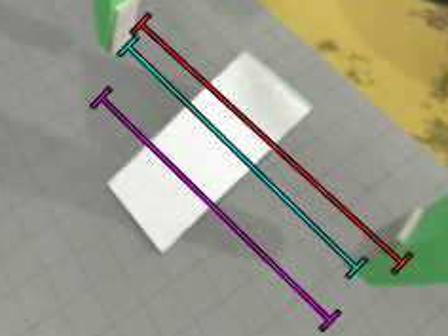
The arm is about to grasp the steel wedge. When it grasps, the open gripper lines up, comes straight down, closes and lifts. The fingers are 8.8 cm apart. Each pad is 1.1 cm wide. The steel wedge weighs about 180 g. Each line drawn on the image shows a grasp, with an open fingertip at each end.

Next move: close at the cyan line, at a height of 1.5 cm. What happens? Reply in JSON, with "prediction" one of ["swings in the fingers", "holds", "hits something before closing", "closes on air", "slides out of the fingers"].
{"prediction": "holds"}
